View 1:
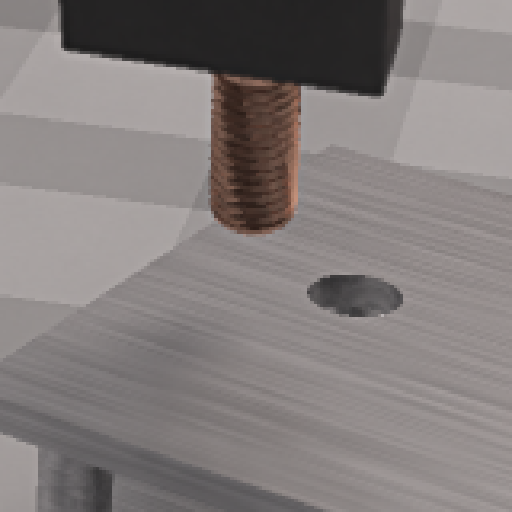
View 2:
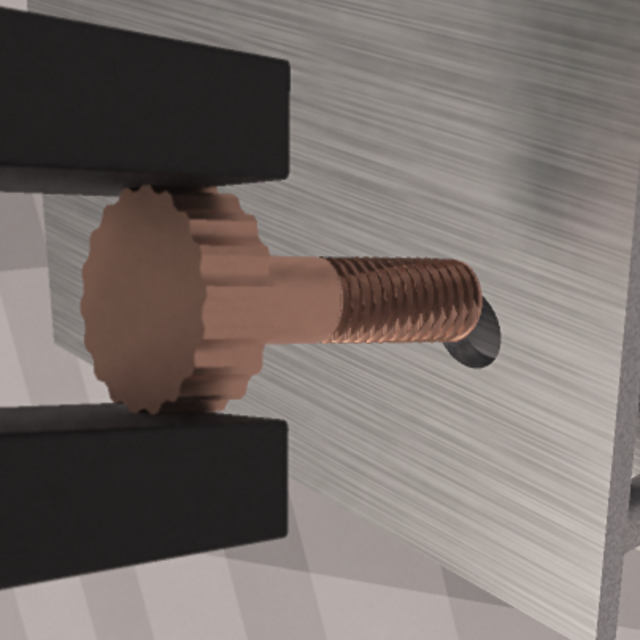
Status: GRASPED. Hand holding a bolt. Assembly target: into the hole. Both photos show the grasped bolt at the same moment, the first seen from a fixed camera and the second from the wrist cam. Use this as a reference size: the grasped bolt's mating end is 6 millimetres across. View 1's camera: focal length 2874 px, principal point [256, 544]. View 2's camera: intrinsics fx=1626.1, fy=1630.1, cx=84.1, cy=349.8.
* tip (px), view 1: [253, 208]
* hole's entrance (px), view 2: [467, 326]
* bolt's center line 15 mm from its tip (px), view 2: [287, 300]

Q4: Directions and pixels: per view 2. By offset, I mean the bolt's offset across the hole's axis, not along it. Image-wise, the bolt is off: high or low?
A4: High

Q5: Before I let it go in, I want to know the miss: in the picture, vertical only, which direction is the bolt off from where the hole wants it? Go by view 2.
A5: Up
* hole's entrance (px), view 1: [355, 295]
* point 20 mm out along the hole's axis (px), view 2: [271, 410]
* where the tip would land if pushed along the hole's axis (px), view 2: [525, 271]
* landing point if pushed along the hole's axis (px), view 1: [245, 306]
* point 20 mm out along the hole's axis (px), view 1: [381, 24]

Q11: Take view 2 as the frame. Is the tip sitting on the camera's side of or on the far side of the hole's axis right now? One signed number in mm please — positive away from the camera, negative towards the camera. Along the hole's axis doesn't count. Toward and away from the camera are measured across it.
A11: -7.9
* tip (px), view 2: [454, 300]
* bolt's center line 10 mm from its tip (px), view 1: [256, 91]

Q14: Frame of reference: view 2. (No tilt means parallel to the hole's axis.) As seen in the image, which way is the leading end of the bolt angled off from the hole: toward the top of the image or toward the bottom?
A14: bottom

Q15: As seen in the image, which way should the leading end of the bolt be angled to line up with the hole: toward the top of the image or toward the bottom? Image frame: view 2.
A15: top

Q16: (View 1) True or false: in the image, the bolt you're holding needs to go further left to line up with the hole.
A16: False

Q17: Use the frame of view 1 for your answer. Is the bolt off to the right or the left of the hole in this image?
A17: The left

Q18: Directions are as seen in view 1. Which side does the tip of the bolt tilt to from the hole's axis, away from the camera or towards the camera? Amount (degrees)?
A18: 16.6° away
